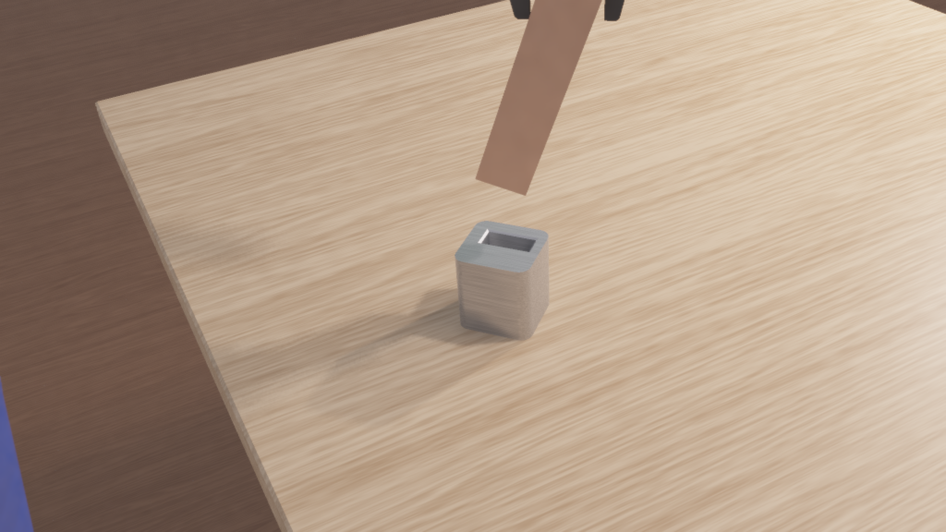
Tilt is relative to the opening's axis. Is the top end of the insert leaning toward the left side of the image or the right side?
Right side
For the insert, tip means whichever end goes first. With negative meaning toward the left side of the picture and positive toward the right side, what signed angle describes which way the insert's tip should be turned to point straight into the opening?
+17.5°
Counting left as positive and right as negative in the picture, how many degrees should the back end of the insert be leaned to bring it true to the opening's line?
17.5°
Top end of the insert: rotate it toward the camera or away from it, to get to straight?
Away
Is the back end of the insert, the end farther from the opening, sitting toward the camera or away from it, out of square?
Toward the camera
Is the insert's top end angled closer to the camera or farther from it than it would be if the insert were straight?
It's angled closer to the camera.
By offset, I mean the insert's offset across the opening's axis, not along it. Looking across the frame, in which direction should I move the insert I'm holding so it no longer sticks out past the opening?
To the right.
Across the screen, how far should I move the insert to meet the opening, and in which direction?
2 mm to the right
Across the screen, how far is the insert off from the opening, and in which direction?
2 mm to the left
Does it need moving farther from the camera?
Yes.
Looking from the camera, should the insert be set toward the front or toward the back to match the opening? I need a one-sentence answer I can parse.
It should be set toward the back.
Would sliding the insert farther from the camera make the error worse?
No
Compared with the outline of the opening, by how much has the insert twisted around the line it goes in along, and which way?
Anticlockwise, 11.3°.
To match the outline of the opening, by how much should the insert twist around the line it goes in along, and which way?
Clockwise, 11.3°.
